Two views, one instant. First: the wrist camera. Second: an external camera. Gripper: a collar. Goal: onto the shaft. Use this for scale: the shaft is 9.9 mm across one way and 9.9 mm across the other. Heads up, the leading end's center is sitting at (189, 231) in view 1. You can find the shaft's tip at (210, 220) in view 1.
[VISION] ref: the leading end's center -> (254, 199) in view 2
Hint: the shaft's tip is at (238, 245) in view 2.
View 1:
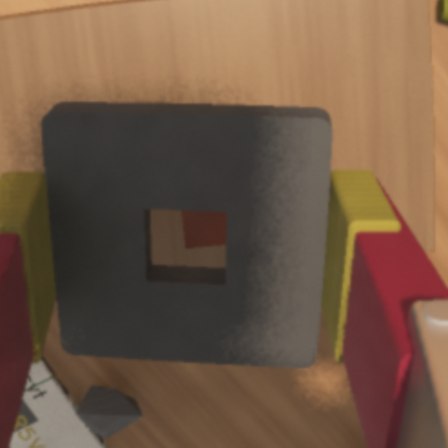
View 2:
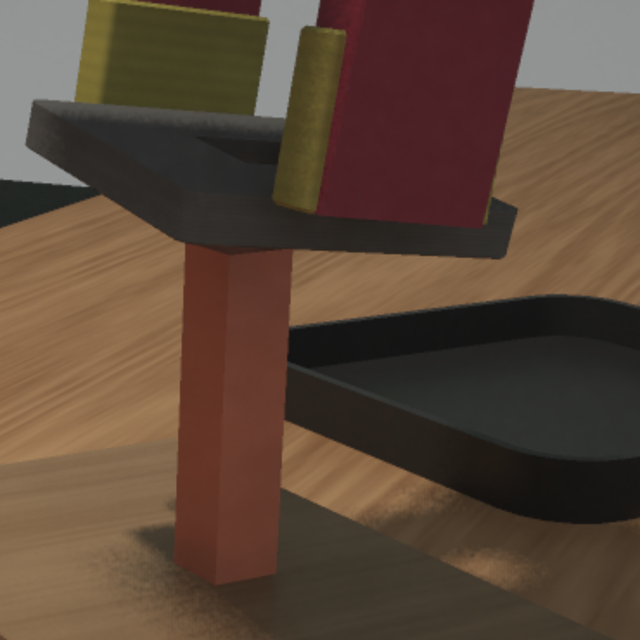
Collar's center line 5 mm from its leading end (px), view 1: (186, 244)
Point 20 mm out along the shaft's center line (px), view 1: (213, 260)
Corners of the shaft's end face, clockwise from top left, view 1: (179, 196), (235, 191), (239, 243), (185, 248)
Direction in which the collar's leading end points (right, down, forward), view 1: [0.13, -0.45, 0.88]
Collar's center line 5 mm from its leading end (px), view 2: (262, 161)
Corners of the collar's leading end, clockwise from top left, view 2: (19, 143), (313, 163), (512, 260), (180, 244)
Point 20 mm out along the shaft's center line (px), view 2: (245, 90)
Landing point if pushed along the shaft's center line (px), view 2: (252, 250)
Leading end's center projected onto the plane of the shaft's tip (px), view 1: (189, 219)
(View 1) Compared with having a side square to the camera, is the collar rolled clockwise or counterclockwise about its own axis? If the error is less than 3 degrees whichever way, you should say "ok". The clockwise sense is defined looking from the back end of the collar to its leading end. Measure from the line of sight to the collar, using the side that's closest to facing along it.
Counterclockwise
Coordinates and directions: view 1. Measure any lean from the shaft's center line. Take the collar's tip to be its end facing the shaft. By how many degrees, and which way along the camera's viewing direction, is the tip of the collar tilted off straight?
6° toward the camera
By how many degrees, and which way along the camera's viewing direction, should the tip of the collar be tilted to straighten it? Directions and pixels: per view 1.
6° away from the camera
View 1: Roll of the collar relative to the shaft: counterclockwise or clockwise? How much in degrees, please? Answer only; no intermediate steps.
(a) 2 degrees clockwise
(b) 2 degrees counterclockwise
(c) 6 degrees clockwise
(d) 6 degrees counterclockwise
c
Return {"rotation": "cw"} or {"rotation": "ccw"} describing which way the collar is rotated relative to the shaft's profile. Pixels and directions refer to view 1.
{"rotation": "cw"}
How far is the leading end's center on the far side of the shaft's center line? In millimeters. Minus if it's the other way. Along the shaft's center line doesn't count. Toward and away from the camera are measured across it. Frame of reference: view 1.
-0.3
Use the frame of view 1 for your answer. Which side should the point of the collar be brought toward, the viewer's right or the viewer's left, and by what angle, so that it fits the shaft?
The viewer's left, 7°
